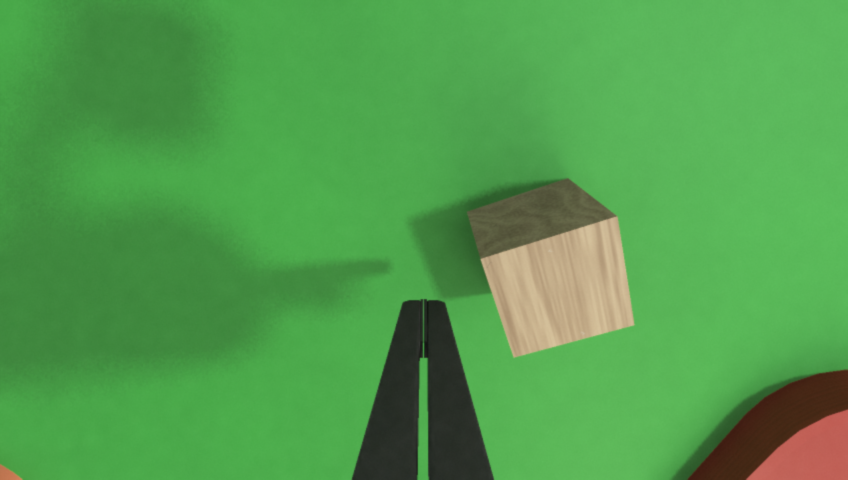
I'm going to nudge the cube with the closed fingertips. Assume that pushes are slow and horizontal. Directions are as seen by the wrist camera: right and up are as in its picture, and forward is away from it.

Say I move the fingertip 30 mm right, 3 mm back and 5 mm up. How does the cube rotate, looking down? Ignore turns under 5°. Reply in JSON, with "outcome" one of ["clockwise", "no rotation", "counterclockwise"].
{"outcome": "no rotation"}

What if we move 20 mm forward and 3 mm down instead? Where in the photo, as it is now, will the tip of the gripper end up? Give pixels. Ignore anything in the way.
(423, 303)

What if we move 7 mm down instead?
(423, 331)

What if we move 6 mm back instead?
(423, 309)
